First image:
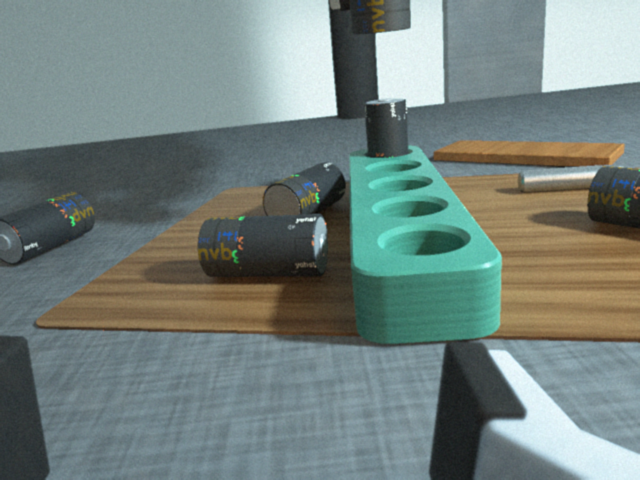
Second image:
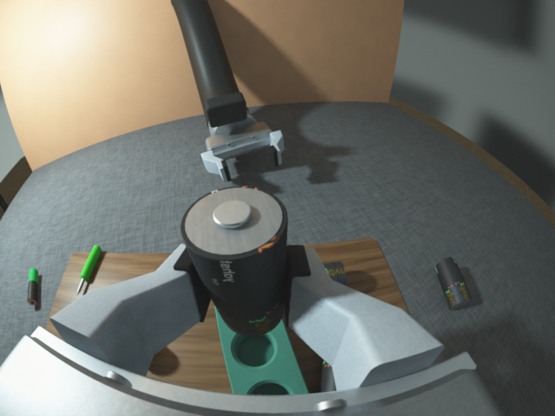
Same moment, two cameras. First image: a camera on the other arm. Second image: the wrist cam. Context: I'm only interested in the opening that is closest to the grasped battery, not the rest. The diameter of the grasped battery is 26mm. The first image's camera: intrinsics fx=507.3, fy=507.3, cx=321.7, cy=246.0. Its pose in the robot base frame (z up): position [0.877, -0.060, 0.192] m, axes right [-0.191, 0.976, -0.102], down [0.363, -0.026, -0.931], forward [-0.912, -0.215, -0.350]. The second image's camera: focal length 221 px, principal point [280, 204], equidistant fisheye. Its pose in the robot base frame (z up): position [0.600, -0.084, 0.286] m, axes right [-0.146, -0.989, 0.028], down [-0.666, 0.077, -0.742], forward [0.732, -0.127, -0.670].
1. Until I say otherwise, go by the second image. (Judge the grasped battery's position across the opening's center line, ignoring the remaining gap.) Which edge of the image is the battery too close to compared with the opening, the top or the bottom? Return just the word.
top

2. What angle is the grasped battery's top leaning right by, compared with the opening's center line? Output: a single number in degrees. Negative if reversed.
-1

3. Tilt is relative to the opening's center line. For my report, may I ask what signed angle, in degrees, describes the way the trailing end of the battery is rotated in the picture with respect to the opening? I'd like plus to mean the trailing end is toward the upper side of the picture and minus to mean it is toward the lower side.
+3°
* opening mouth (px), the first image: [400, 182]
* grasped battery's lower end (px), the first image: [381, 31]
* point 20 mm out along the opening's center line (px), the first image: [398, 142]
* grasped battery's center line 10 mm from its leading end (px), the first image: [380, 6]
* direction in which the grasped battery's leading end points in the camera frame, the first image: [0.10, 0.91, 0.41]
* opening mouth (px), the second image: [253, 347]
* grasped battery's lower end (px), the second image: [252, 307]
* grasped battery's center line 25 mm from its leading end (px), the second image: [244, 274]
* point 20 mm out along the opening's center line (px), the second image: [251, 341]
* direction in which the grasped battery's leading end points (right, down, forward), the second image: [0.00, 0.78, 0.62]
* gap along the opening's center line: 6.9 cm
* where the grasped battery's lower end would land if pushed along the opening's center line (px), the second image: [260, 342]
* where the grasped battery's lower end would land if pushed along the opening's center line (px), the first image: [390, 185]
